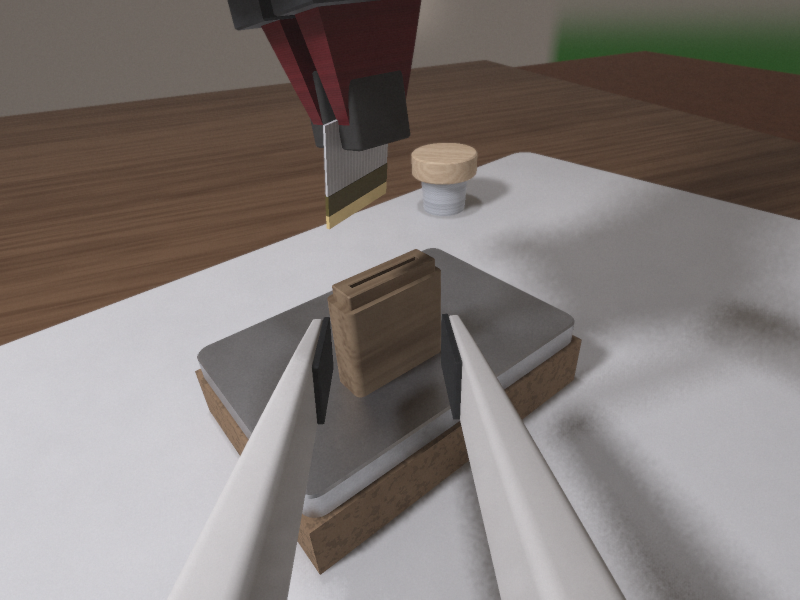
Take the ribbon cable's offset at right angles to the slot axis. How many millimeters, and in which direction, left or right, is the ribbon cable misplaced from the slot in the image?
7 mm, left

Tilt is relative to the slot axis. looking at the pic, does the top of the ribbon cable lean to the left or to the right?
right

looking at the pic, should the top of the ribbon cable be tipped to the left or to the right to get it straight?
left

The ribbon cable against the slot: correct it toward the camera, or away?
away

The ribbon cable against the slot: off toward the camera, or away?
toward the camera

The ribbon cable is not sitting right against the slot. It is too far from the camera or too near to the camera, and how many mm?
Too near to the camera, by 4 mm.

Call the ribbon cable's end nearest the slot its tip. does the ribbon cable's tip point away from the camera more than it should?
yes

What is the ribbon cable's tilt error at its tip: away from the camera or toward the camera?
The tip is off by 8° away from the camera.

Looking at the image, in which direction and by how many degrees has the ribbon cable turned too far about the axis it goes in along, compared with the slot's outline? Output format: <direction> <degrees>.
counterclockwise 16

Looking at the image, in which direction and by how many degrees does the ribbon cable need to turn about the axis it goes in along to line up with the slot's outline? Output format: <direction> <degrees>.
clockwise 16

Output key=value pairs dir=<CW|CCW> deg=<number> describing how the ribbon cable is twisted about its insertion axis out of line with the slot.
dir=CCW deg=16

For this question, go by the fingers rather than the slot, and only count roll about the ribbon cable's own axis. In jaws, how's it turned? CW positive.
-16°
